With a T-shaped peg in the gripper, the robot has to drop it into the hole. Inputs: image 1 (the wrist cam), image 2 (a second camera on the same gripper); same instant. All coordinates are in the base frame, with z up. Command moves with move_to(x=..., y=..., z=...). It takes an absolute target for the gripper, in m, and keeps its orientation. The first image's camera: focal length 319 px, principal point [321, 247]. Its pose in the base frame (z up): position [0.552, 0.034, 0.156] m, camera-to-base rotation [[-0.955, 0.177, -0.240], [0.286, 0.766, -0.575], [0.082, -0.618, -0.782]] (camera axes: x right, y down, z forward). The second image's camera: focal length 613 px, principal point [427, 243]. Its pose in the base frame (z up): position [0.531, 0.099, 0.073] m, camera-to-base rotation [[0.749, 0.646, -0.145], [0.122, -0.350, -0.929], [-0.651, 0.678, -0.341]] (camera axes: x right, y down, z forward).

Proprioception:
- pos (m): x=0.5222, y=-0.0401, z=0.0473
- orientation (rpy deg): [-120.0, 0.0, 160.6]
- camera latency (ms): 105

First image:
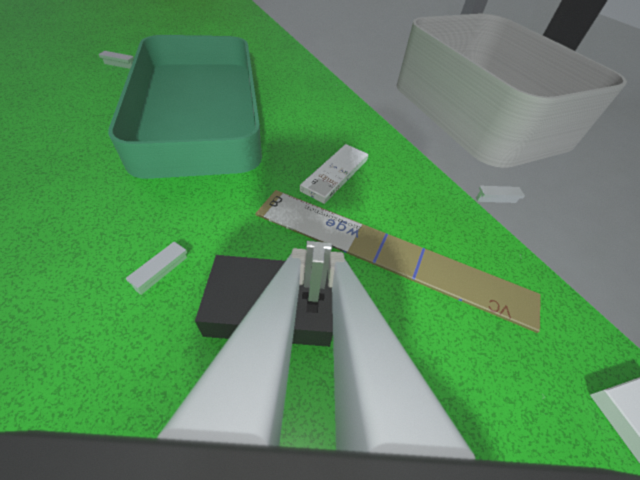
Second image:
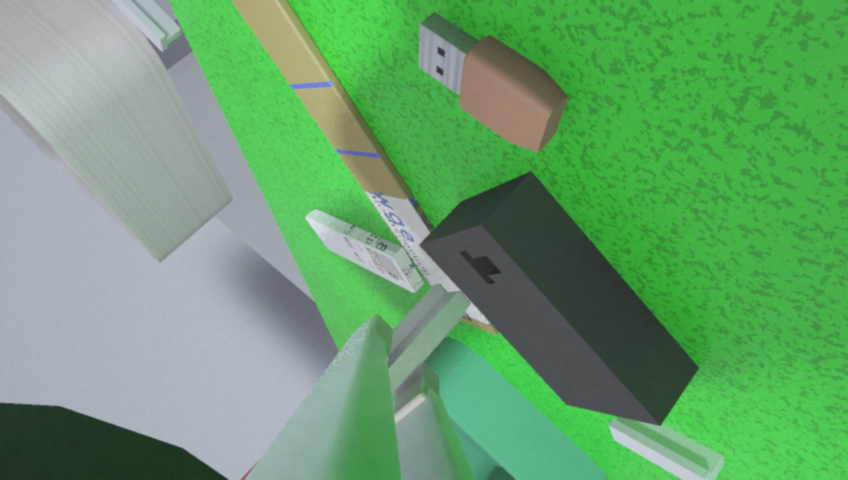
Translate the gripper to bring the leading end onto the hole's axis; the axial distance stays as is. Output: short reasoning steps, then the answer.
Now at x=0.5222, y=-0.0401, z=0.0473
Move by x=-0.0002, y=-0.0002, z=0.0000
x: 0.5222 - 0.0002 = 0.5220
y: -0.0401 - 0.0002 = -0.0403
z: 0.0473 + 0.0000 = 0.0473
=> move_to(x=0.5220, y=-0.0403, z=0.0473)
